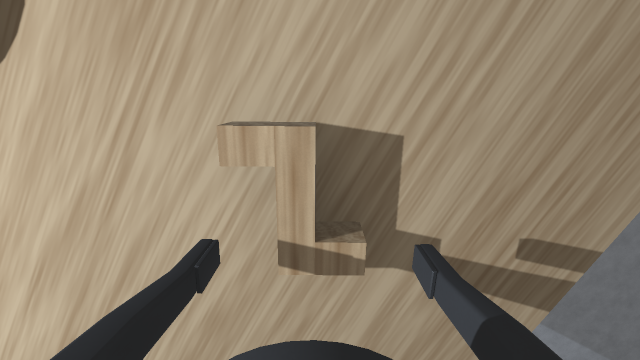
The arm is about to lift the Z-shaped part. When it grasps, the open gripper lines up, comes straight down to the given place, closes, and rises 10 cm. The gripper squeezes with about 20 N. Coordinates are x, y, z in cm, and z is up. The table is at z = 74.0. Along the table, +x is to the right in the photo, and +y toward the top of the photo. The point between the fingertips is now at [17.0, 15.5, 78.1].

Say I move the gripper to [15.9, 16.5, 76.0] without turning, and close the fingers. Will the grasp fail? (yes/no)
no

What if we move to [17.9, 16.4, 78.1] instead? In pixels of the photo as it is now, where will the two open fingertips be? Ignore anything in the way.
[236, 235] and [432, 239]

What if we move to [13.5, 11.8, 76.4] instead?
[175, 293] and [339, 296]

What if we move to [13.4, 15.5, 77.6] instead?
[153, 246] and [340, 251]
